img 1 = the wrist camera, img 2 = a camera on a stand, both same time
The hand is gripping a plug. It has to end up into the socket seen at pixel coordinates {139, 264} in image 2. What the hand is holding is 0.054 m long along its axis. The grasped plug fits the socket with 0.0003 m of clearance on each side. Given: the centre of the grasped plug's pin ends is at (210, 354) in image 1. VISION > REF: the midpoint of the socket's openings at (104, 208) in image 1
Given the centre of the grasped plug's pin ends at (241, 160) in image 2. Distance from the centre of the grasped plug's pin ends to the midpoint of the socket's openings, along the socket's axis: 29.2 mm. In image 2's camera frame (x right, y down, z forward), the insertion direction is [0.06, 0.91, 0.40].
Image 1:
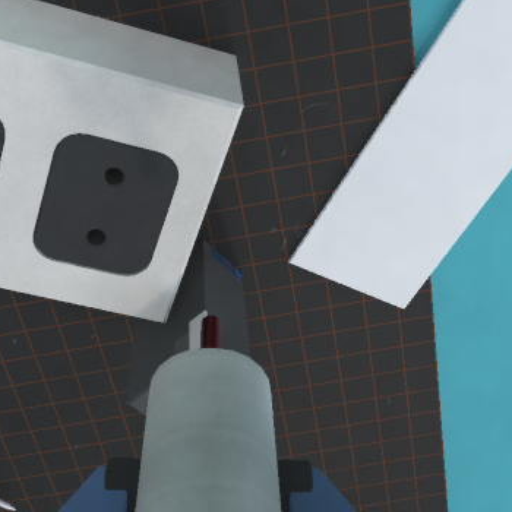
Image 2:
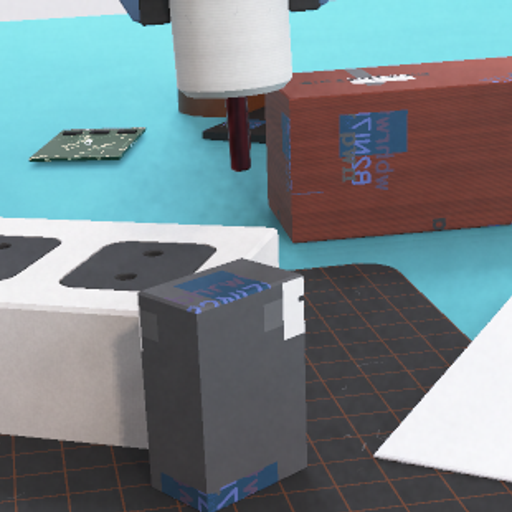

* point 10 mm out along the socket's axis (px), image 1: (99, 232)
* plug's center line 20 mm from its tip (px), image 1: (209, 429)
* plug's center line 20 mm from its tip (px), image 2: (234, 67)
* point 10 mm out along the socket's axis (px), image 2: (136, 225)
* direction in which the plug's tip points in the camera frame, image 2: [0.09, 0.92, 0.38]
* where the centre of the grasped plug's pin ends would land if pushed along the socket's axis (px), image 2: (246, 286)
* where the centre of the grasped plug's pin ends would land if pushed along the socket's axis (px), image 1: (207, 270)
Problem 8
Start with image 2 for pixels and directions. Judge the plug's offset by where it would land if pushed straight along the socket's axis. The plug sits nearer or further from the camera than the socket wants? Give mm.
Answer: Nearer, 21.4 mm.
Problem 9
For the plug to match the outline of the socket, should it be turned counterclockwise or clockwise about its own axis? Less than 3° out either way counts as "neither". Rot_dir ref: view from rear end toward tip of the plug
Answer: clockwise
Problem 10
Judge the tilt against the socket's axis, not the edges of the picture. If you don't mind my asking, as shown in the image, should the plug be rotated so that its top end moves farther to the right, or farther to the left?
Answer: Its top end should move 2° farther to the right.
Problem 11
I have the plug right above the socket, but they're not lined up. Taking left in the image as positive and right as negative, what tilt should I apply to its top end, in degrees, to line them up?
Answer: -2°
